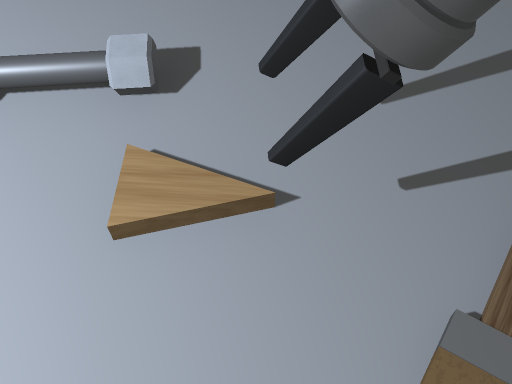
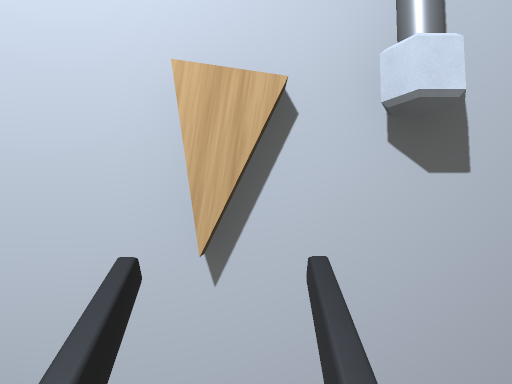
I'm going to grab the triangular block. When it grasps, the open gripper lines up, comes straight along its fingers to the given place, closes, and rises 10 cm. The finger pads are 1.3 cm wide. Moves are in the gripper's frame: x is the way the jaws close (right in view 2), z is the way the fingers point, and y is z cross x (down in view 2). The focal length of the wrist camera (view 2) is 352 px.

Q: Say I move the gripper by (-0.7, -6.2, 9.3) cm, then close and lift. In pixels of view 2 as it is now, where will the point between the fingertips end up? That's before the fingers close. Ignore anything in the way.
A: (217, 45)

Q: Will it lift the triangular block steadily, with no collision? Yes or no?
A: No

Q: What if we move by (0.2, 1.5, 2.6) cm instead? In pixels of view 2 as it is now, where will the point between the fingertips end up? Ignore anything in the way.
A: (232, 254)

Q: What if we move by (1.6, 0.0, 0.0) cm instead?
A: (268, 267)
